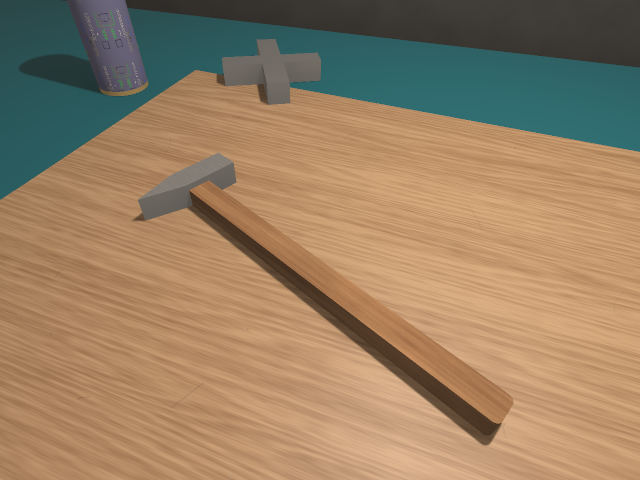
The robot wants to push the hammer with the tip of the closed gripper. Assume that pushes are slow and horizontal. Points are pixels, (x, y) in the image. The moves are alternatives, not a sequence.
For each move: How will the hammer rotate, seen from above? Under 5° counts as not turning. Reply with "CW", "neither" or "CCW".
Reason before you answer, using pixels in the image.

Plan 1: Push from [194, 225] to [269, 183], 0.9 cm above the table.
Center of mass: [213, 197]
Looking along the push, its line passes 1.7 cm right of the center of mass.
Pushing on the right turns it counterclockwise.
Answer: CCW

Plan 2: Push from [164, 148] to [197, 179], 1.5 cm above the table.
Center of mass: [213, 197]
Looking along the push, its line passes 0.1 cm right of the center of mass.
That leaves almost no lever to turn it.
Answer: neither

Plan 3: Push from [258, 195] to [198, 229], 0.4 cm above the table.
Center of mass: [213, 197]
Looking along the push, its line passes 1.7 cm left of the center of mass.
Pushing on the left turns it clockwise.
Answer: CW
